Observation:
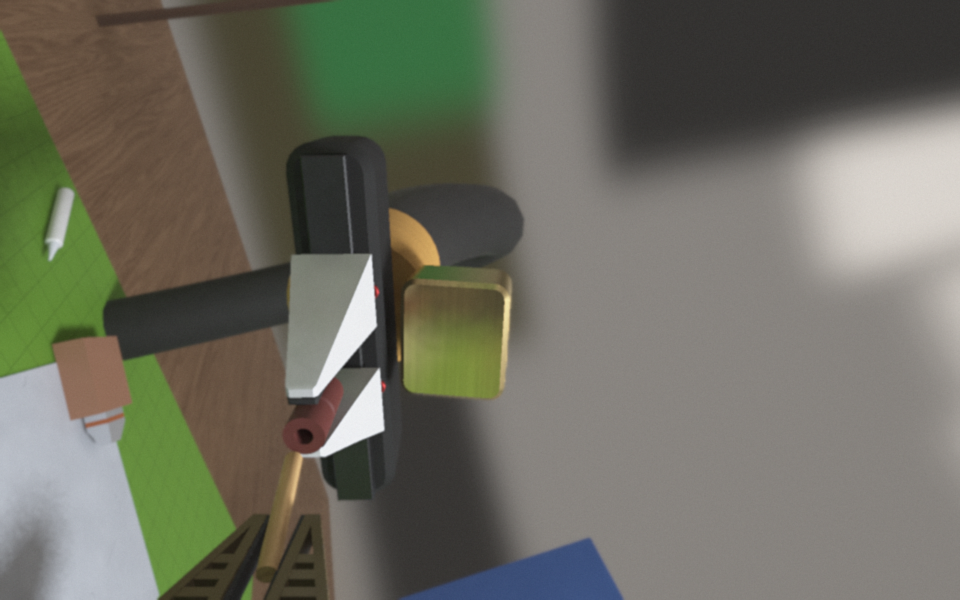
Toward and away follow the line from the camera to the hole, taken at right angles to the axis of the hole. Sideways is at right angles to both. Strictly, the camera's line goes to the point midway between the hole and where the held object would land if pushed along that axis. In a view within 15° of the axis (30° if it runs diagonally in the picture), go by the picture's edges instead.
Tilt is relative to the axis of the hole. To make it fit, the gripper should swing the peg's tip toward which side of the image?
Right
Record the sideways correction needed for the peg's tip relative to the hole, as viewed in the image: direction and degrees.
Right, 7.0°
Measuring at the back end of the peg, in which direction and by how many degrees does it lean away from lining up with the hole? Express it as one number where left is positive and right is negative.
-7.0°
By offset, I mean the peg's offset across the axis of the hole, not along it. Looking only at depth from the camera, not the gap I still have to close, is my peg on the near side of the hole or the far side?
It's on the far side.
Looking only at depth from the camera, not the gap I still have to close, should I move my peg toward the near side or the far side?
Toward the near side.
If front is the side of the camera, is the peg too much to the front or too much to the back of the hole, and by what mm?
Too much to the back, 6.5 mm.
